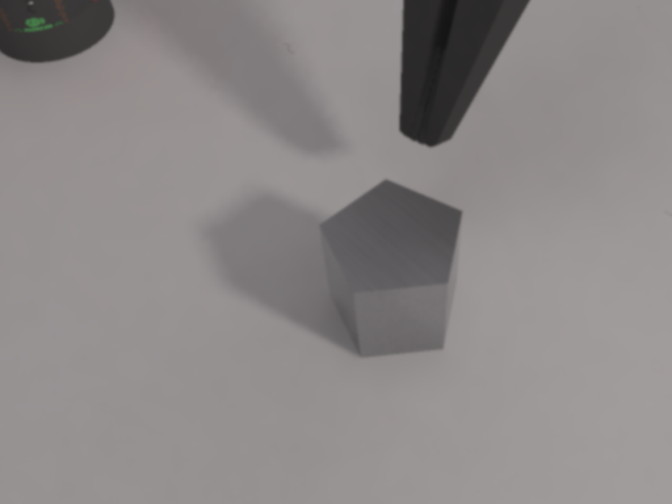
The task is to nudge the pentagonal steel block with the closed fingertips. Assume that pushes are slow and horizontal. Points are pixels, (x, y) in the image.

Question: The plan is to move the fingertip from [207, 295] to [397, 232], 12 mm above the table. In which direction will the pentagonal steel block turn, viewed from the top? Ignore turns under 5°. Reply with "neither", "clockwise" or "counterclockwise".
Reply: clockwise
